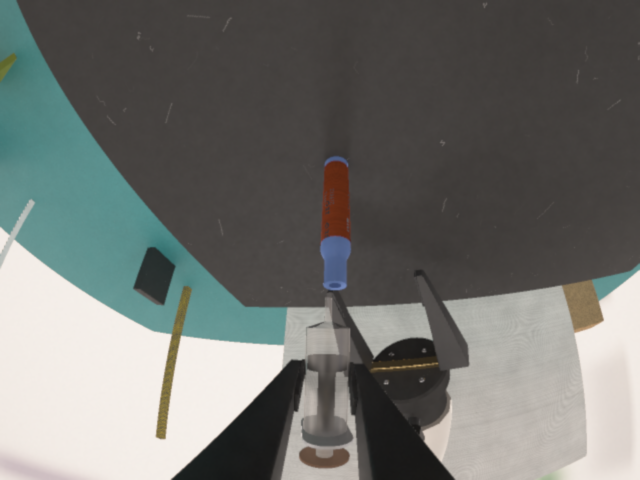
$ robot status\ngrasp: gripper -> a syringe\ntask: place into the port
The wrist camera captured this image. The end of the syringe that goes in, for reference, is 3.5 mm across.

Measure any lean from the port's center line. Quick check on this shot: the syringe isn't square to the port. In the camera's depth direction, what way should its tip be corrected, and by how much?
Away from the camera, 18°
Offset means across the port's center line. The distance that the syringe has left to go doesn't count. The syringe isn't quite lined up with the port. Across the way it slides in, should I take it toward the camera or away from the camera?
toward
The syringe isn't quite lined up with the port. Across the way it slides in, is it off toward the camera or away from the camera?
away
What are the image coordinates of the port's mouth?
(335, 285)
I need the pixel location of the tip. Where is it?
(328, 297)
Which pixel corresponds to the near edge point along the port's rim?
(335, 282)
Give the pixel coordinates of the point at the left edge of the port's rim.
(328, 285)
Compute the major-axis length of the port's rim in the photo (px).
13 px
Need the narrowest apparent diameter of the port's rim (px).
5 px
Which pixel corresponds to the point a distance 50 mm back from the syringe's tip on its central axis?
(326, 401)
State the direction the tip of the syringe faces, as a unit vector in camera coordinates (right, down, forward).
[0.02, -0.96, 0.28]
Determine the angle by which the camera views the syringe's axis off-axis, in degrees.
86°
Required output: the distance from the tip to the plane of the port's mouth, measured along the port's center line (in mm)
3.2 mm
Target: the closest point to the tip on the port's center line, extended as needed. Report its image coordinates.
(334, 292)
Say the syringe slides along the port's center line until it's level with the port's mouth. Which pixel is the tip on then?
(328, 291)
